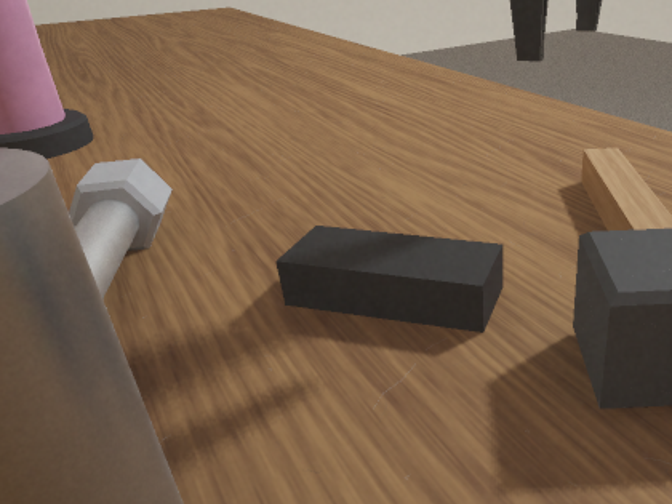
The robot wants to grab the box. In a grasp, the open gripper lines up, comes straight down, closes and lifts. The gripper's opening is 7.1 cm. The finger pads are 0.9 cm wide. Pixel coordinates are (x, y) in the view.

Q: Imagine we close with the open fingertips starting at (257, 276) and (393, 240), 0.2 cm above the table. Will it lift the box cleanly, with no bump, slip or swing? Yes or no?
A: No
